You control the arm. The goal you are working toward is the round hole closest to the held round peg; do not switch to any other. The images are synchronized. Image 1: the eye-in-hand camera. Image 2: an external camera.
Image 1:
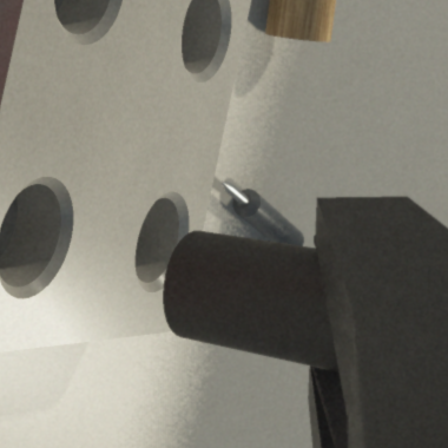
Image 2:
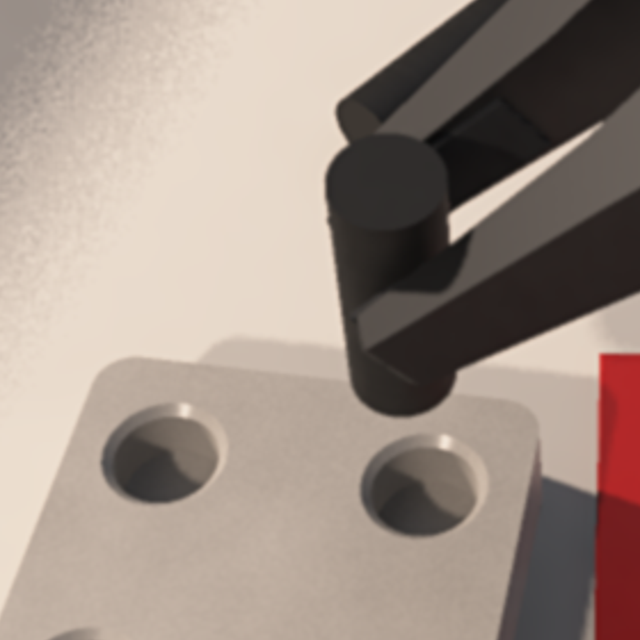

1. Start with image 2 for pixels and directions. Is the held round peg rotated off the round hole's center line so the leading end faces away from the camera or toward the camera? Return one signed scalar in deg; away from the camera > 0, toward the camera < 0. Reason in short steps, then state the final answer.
If it were straight, the held round peg would be seen about 38° from end-on
It's seen about 32° from end-on
Its tail end leans 38 - 32 = 6° toward the camera, so its leading end points away from the camera
=> 6

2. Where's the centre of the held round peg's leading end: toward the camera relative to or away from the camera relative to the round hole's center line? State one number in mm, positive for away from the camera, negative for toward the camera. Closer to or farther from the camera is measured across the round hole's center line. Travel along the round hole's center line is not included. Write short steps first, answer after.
Image 2: leading end at [403, 371], round hole at [424, 485]
Image 1: leading end at [191, 283], round hole at [36, 237]
Let g be the gap along the axis, d the offset away from image 2's camera, and s the offset to the right in image 2
s ≈ -1.0 mm
In image 2 it looks 17.0 mm out along the axis: 0.58 g + 0.82 d = 17.0
In image 1 it looks 24.2 mm out along the axis: 0.82 g + 0.25 d - 0.52 s = 24.2
Solving: g = 28.8 mm, d = 0.4 mm
=> 0.4

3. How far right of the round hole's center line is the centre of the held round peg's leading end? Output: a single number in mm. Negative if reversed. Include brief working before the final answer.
Leading end at [403, 371], round hole at [424, 485]
Gap along the axis ≈ 28.8 mm
Pushed straight in, it lands at [417, 483]
Its miss has a component of 6.4 px left
Scale that way ≈ 6.35 px/mm
Offset = 6.4 / 6.35 = 1.0 mm
=> -1.0

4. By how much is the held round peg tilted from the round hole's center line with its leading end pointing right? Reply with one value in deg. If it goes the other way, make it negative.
-1
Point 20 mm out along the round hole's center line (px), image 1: [139, 267]
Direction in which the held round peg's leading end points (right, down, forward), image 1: [-0.83, -0.05, 0.55]
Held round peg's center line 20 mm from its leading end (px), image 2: [396, 295]
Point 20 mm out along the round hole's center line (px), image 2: [414, 409]
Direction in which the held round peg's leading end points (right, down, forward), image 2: [-0.01, 0.60, 0.80]
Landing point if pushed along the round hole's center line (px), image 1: [40, 239]
